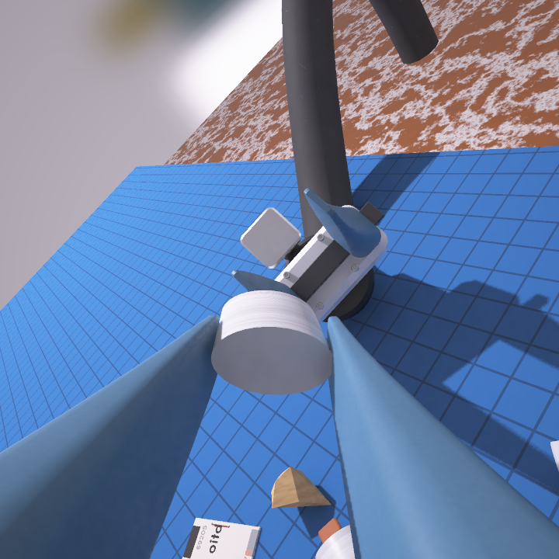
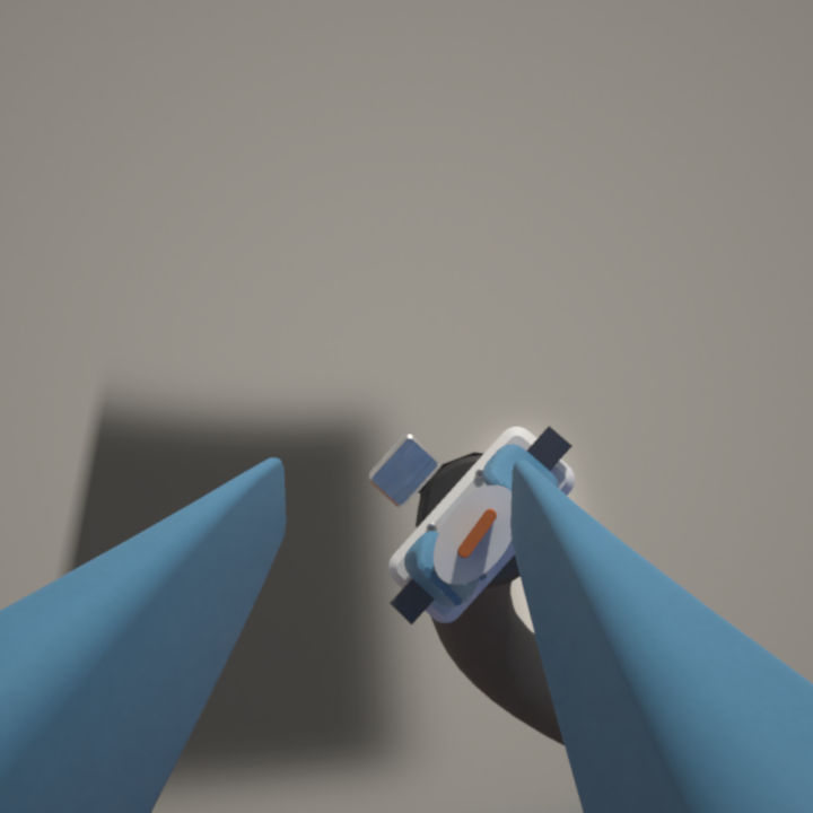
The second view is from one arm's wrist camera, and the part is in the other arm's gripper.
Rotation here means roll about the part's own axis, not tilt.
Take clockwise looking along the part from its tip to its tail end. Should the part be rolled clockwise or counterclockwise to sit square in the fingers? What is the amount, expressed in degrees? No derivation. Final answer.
Clockwise, 6 degrees
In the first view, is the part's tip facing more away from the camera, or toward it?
Away
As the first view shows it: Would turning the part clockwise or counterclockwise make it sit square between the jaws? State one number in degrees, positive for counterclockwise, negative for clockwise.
6
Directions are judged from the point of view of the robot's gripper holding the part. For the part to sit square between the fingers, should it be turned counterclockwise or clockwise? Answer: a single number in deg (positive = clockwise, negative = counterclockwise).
-6
